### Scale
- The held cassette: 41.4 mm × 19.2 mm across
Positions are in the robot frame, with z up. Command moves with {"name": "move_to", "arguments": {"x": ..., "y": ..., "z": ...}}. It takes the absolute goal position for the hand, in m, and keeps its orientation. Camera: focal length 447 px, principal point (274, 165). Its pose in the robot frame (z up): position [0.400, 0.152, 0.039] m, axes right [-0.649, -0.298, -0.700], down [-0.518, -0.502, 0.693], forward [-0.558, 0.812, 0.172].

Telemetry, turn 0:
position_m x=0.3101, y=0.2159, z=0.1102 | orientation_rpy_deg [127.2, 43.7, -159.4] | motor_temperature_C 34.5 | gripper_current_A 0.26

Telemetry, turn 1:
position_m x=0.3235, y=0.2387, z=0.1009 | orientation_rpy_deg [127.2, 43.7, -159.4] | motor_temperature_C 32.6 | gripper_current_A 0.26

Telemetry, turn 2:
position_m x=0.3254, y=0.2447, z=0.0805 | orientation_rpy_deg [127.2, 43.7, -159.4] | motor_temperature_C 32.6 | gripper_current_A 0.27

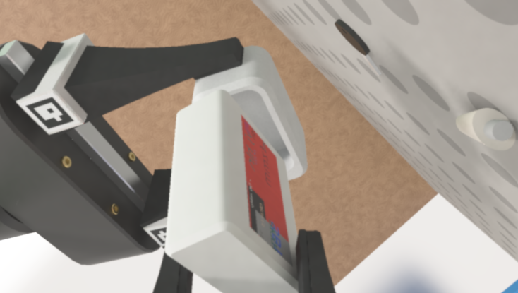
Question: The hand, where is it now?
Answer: x=0.3254, y=0.2447, z=0.0805

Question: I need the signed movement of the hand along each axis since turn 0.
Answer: x=0.0153, y=0.0288, z=-0.0297

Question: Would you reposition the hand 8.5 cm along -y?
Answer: {"name": "move_to", "arguments": {"x": 0.3254, "y": 0.1597, "z": 0.0805}}
